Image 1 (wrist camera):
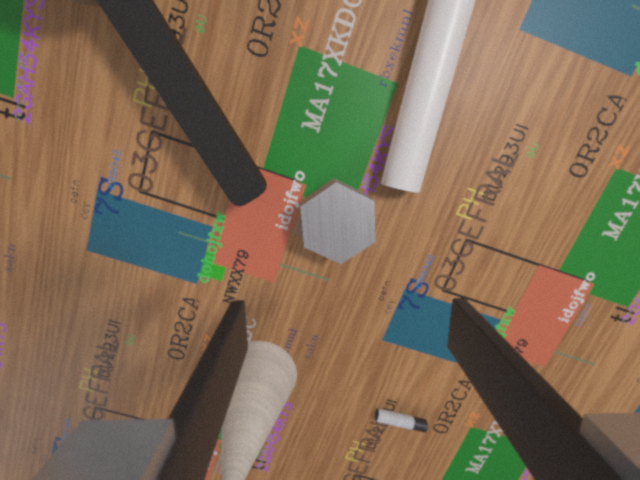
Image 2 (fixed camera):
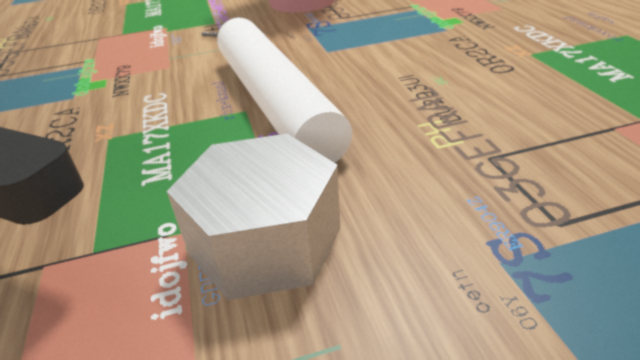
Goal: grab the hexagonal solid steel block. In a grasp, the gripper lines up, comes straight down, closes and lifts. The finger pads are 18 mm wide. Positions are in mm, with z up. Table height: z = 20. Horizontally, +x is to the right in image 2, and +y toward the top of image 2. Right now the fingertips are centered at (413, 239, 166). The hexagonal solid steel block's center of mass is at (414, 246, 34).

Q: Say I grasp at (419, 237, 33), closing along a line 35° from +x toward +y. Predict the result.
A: It's held firmly, and lifts cleanly.
